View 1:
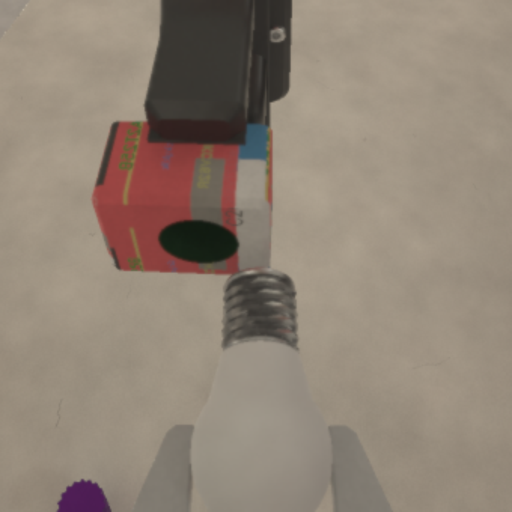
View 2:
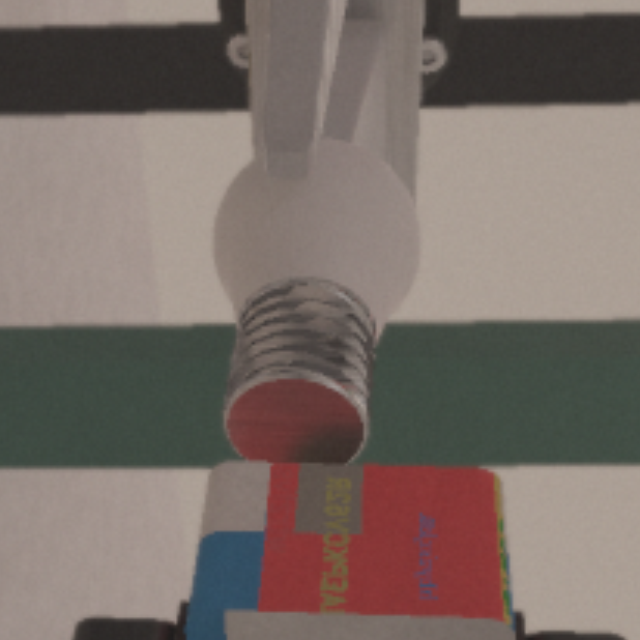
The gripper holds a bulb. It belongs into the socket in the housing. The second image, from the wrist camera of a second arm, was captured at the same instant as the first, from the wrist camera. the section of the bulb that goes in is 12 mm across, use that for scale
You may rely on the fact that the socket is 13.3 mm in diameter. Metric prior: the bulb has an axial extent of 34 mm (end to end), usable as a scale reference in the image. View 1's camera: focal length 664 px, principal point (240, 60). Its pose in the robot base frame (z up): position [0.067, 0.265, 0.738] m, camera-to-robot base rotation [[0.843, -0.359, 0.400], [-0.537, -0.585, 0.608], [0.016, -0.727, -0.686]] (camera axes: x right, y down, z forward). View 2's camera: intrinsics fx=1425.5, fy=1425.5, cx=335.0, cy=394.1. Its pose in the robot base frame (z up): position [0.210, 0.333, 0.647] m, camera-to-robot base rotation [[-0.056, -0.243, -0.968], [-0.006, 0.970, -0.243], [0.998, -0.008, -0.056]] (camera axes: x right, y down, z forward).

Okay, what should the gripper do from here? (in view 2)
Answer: Swing the bulb's rear end 3° away from the camera, pivoting on its leading end. Move the bulb 5.3 mm right and 9.9 mm away from the camera. Then slide it straight in.
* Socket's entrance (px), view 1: (198, 242)
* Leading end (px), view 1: (259, 285)
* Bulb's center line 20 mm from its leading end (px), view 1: (260, 416)
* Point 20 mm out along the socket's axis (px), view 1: (183, 367)
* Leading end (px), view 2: (295, 429)
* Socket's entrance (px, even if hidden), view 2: (354, 560)
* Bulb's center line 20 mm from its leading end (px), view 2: (313, 273)
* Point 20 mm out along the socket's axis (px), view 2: (359, 401)
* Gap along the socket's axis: 4.5 mm
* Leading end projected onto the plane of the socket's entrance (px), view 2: (292, 467)
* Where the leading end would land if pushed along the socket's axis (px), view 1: (260, 260)
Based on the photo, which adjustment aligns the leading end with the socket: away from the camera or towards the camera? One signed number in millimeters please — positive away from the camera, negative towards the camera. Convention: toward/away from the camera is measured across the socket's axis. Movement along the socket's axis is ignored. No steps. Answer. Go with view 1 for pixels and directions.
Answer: -4.0
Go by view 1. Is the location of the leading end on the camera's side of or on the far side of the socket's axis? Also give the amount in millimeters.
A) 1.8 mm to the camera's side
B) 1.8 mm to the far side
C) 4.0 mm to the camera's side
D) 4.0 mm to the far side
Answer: D
